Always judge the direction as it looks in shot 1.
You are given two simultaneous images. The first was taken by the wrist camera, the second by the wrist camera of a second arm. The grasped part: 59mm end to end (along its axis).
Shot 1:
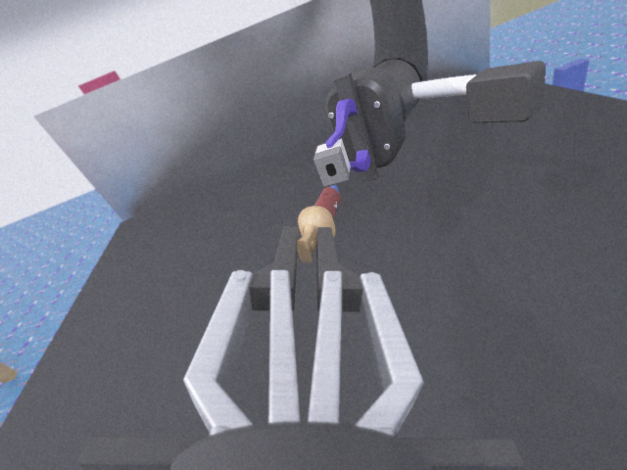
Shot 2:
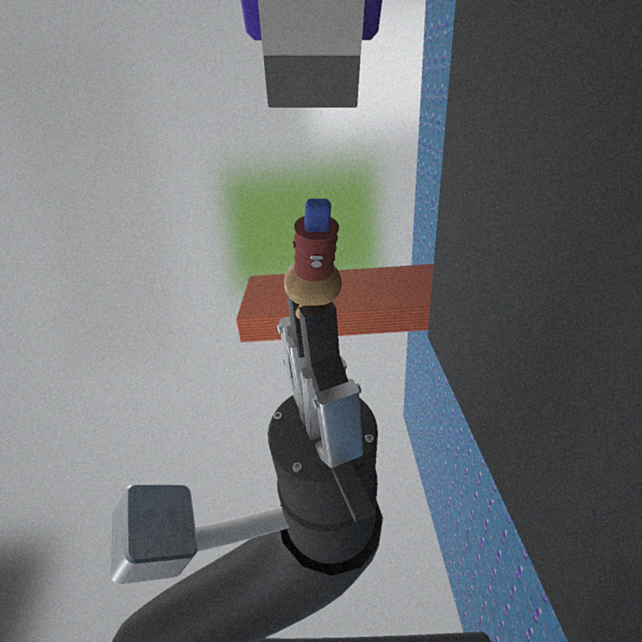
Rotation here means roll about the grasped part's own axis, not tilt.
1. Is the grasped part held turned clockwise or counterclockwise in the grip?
Counterclockwise
